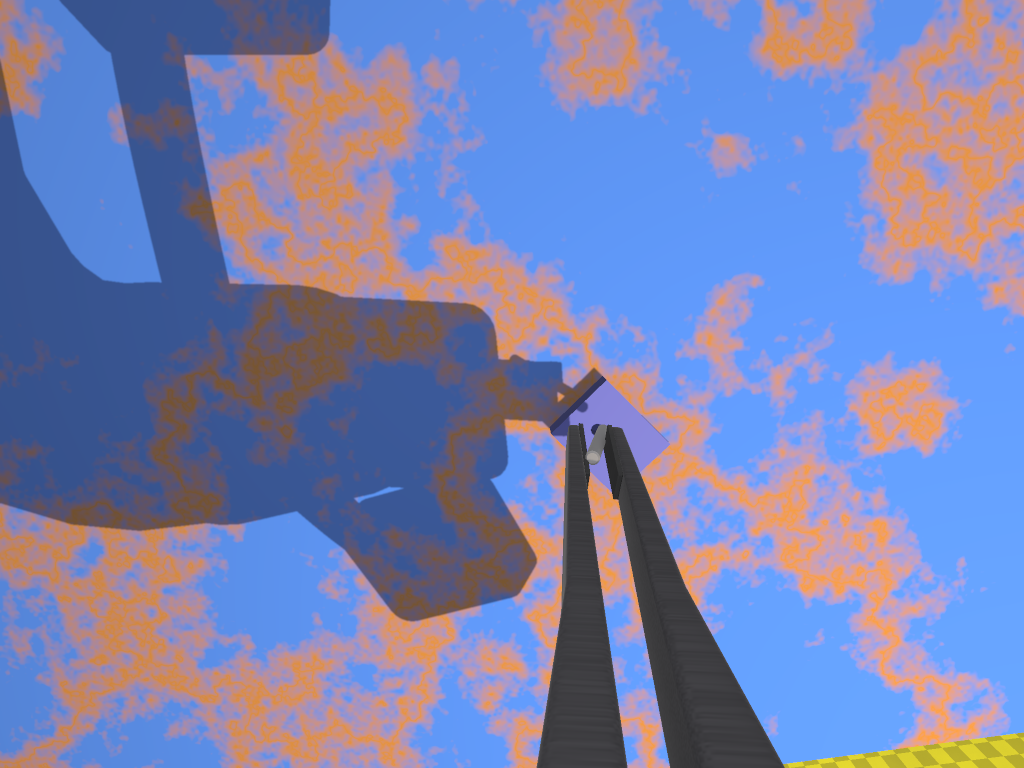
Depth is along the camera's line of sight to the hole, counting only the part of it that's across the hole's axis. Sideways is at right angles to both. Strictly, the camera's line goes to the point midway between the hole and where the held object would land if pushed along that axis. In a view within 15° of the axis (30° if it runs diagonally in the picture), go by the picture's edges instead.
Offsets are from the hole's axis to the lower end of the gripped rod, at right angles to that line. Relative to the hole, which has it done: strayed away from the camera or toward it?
toward
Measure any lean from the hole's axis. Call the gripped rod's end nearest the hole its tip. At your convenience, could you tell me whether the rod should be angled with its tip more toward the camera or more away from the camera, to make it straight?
Toward
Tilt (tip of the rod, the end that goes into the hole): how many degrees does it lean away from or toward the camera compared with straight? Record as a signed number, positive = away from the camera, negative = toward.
9°
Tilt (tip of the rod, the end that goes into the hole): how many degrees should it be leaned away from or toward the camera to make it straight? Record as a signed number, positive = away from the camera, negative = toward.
-9°
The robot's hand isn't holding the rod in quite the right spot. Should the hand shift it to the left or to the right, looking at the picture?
It should shift it to the left.
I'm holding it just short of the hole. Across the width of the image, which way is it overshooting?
To the right.
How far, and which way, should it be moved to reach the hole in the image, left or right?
1.9 mm left
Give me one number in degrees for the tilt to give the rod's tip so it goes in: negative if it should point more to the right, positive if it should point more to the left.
+11°
